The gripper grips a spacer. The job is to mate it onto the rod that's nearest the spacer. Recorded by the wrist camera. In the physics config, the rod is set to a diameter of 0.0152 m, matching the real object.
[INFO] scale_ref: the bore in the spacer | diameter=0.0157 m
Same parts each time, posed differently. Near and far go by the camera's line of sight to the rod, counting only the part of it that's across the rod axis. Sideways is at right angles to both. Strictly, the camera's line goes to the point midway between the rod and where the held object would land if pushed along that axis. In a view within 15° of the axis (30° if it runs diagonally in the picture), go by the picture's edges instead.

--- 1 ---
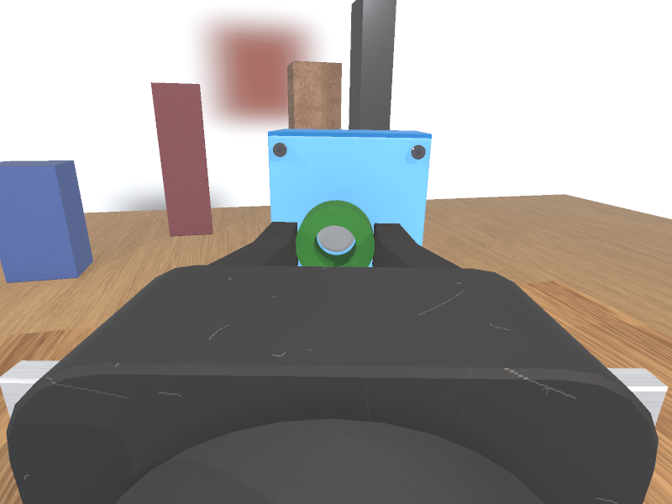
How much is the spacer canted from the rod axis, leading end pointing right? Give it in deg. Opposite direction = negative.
0
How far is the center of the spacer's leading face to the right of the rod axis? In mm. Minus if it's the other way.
0.1
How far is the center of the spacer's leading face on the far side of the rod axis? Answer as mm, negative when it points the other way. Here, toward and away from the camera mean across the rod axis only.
-0.1
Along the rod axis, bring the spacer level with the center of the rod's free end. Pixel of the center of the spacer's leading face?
(336, 235)

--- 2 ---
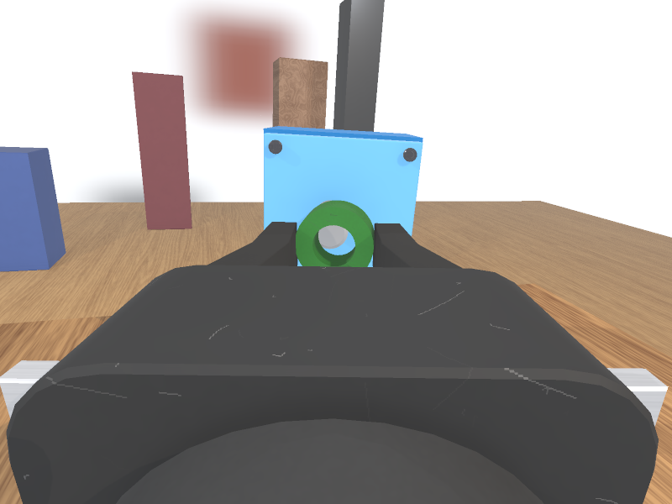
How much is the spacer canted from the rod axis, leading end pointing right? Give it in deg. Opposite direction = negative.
7
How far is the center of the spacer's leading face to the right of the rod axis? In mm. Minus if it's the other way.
3.4
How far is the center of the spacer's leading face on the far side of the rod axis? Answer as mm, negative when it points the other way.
-0.3
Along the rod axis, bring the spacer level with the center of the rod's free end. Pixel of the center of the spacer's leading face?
(337, 232)

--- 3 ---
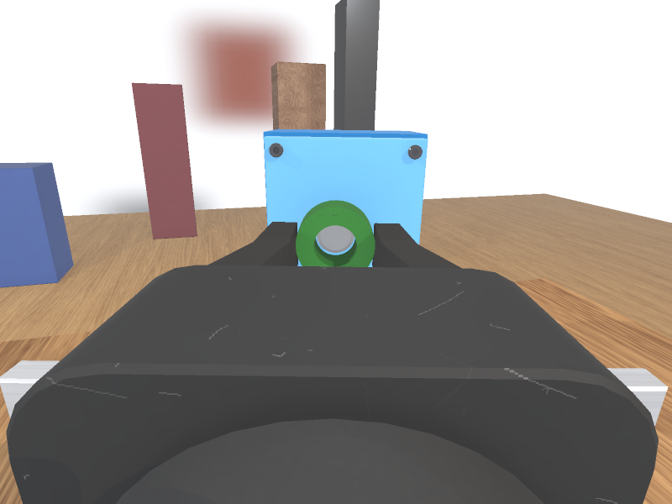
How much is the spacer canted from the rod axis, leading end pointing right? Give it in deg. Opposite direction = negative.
0
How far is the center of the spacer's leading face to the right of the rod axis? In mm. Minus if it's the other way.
0.0
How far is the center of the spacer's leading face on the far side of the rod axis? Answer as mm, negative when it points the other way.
0.0
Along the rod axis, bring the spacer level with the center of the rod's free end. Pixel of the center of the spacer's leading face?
(335, 235)

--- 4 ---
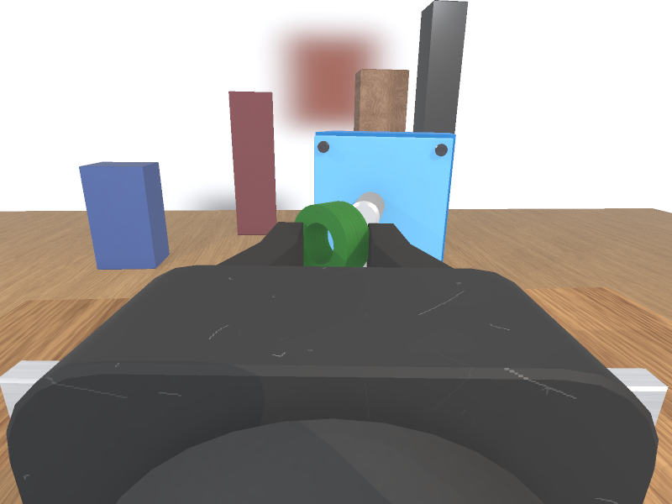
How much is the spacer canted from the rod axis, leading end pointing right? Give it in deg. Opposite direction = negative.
31
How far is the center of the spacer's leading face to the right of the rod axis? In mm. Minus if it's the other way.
-3.2
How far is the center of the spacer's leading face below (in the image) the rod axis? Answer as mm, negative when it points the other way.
-0.1
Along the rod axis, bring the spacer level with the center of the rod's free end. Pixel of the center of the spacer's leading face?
(356, 216)

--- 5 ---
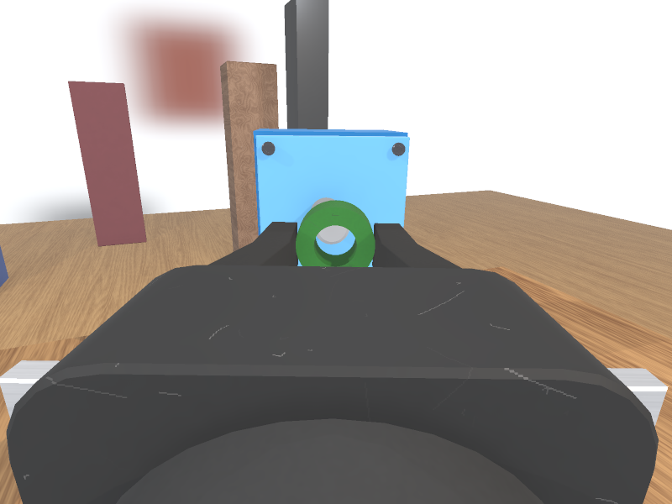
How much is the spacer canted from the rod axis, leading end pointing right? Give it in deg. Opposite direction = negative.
6
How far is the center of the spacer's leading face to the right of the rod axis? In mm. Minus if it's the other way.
-0.1
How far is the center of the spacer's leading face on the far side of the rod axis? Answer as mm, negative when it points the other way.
0.2
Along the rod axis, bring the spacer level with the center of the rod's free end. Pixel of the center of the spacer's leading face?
(332, 228)

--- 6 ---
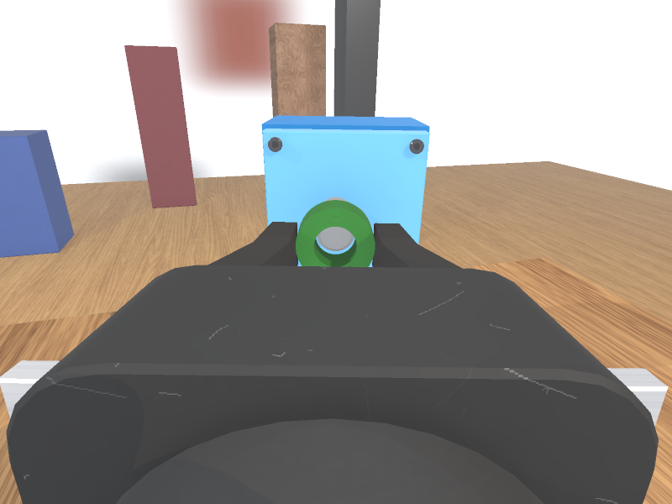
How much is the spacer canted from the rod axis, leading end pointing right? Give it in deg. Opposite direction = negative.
0
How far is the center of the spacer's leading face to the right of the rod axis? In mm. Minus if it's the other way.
0.0
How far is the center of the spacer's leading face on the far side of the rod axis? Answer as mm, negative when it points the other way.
0.0
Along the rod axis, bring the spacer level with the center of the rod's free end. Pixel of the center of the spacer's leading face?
(335, 235)

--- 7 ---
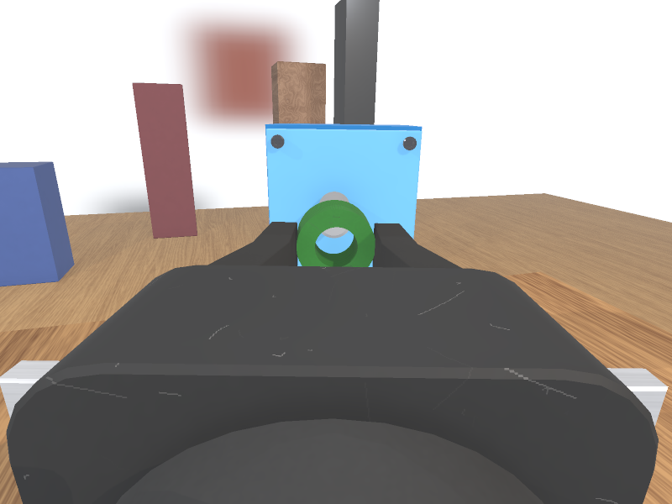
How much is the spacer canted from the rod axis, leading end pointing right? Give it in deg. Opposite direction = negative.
-4
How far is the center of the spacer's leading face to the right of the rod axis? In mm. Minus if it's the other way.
0.1
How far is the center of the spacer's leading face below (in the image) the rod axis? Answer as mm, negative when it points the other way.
2.7
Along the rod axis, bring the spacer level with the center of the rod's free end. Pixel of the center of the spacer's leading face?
(334, 228)
